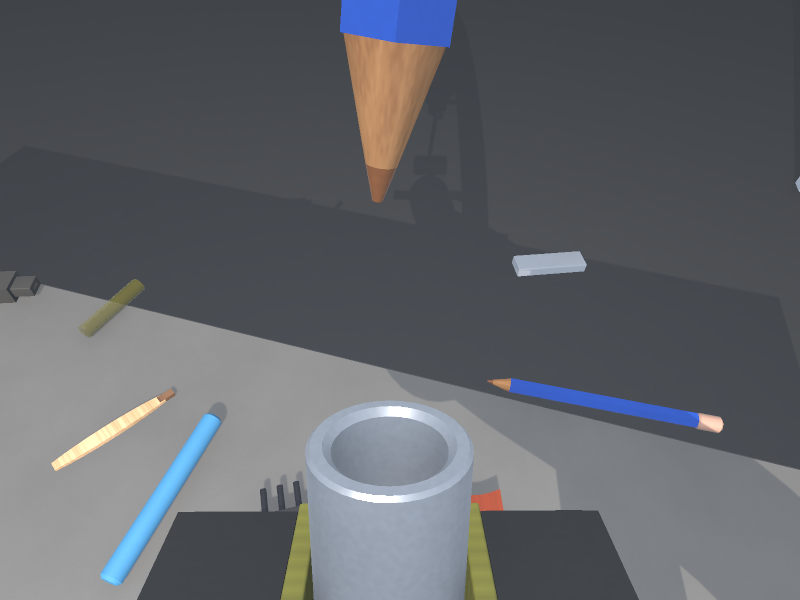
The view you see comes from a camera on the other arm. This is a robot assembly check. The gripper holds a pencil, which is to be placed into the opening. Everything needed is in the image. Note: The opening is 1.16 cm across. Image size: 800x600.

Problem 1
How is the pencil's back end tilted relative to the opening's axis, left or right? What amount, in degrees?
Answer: 6.4 deg right
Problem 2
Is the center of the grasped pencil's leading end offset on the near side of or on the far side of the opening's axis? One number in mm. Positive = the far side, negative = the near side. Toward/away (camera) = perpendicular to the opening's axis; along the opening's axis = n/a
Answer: 1.8
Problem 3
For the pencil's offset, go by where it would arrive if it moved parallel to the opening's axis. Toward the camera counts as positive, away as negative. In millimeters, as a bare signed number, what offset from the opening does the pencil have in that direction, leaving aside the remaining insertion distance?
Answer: -1.8
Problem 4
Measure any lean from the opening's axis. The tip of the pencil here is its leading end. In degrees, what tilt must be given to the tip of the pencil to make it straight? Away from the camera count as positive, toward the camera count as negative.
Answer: -11.0°
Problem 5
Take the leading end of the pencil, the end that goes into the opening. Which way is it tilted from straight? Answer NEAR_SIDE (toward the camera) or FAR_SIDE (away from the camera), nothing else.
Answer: FAR_SIDE
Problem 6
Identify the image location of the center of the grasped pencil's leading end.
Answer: (377, 200)
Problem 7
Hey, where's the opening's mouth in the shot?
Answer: (389, 441)
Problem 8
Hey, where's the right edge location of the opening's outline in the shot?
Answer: (448, 440)
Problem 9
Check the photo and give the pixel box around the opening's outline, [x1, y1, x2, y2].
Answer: [330, 410, 449, 479]
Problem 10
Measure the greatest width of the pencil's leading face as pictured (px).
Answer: 10
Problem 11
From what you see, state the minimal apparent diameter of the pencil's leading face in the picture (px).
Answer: 4
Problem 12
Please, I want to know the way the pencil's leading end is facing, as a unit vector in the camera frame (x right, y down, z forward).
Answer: [-0.13, 0.86, 0.50]
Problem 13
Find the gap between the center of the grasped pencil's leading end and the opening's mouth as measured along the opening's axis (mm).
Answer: 23.2
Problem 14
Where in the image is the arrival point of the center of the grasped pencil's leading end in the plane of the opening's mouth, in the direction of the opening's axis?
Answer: (378, 430)
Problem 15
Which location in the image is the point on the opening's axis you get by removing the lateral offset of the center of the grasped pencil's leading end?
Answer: (390, 204)
